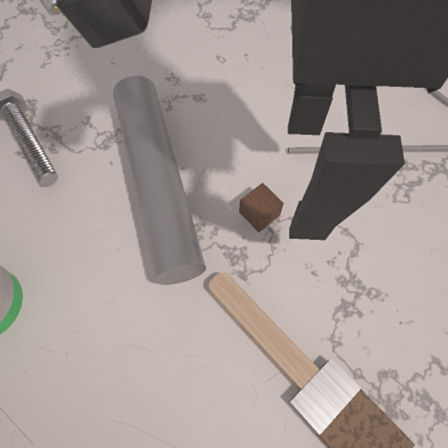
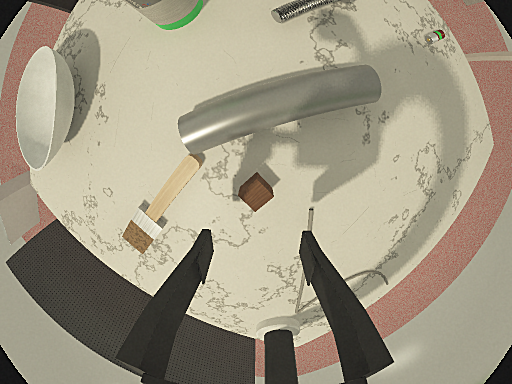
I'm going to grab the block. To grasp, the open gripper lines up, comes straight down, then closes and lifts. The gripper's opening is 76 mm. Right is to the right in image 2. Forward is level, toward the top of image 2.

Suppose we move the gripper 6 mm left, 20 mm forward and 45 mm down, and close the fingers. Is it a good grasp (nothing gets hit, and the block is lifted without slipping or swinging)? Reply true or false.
true

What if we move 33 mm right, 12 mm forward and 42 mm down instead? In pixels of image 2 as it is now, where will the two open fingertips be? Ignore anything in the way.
(252, 207) and (323, 207)

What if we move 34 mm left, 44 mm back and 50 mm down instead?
(198, 242) and (259, 245)
